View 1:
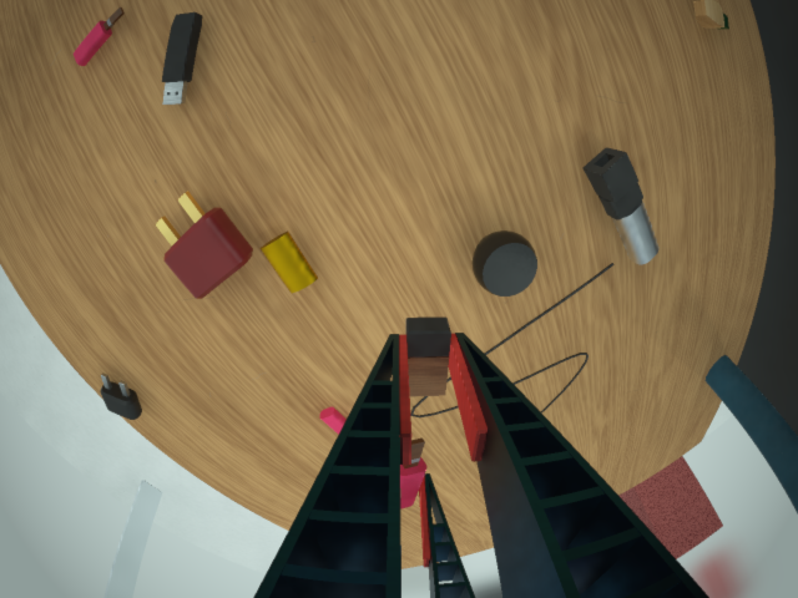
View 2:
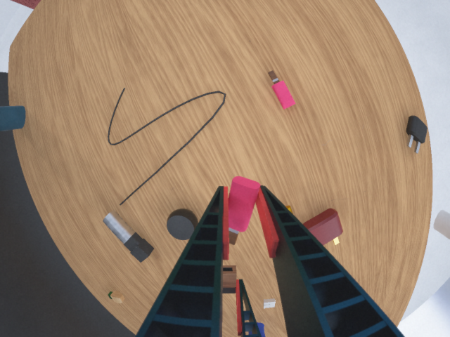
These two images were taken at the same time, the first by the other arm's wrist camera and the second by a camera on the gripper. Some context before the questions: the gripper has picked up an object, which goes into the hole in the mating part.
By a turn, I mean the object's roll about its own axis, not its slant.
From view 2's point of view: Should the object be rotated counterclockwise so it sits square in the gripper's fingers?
yes
